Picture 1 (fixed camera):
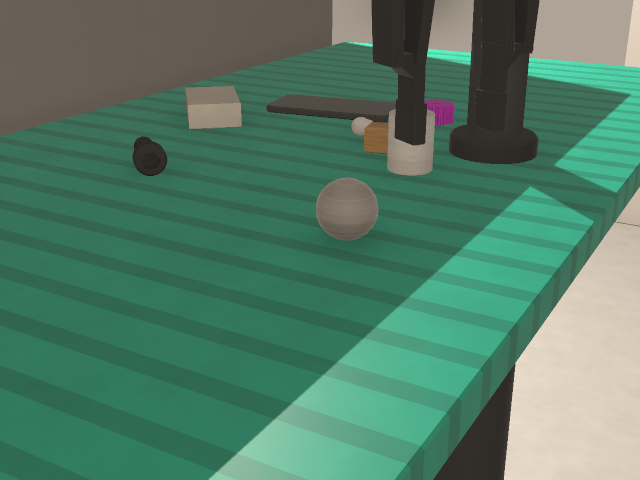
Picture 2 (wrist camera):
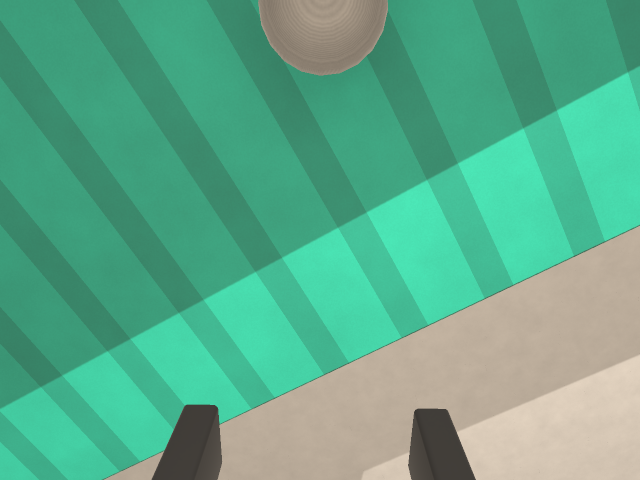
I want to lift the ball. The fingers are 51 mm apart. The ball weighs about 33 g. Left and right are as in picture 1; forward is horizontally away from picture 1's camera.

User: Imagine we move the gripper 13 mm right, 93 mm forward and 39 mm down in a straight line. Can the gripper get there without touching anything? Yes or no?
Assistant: Yes
